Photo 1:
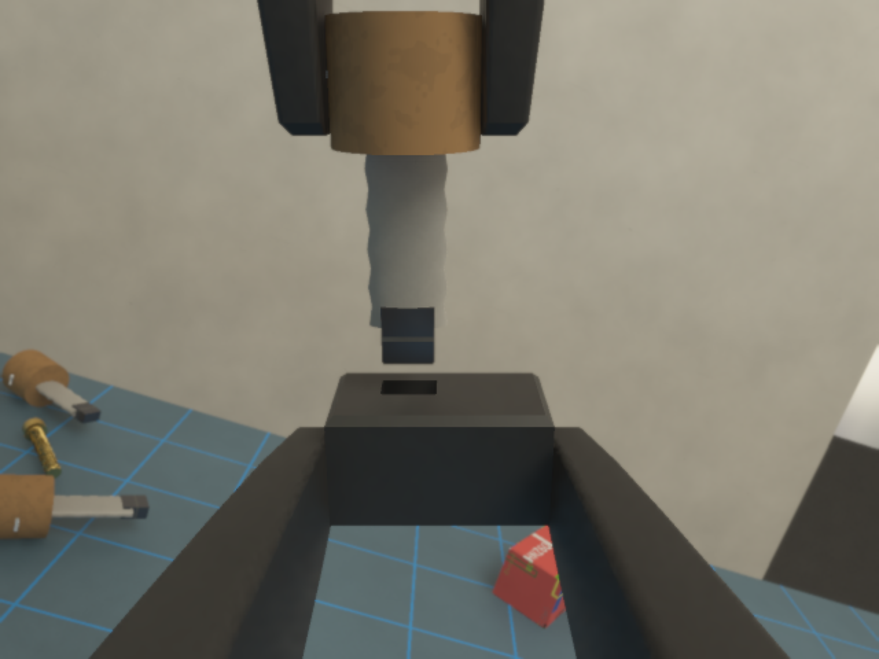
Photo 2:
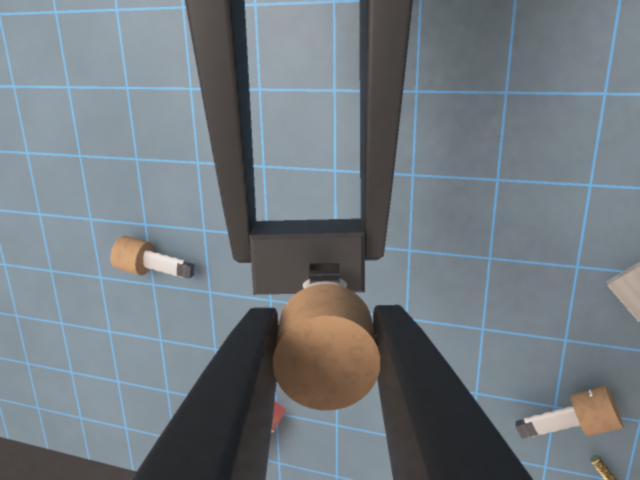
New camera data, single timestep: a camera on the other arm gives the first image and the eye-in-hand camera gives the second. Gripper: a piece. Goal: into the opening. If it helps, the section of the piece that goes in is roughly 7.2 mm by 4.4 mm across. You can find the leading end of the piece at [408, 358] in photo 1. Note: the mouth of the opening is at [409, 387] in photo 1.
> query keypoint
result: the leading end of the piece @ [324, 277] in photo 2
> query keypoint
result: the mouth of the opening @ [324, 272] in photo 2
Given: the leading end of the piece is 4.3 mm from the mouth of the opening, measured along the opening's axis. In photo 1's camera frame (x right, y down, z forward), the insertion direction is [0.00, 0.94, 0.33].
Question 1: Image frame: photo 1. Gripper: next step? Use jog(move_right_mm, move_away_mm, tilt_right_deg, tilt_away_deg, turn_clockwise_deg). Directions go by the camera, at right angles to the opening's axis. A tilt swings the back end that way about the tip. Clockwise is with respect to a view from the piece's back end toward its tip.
jog(0.0, 0.0, 0, 0, 0)
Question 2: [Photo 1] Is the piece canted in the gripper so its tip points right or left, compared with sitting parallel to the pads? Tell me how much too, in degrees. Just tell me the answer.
0 degrees
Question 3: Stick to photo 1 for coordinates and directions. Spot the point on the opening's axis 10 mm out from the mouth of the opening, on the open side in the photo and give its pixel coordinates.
[408, 320]
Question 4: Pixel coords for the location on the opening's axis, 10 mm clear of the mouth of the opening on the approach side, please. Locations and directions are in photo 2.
[324, 286]
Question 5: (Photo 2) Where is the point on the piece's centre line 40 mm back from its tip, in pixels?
[326, 353]
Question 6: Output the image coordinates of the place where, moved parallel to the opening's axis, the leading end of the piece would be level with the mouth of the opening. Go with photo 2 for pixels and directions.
[324, 272]
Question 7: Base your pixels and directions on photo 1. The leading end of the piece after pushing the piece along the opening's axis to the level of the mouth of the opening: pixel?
[409, 387]
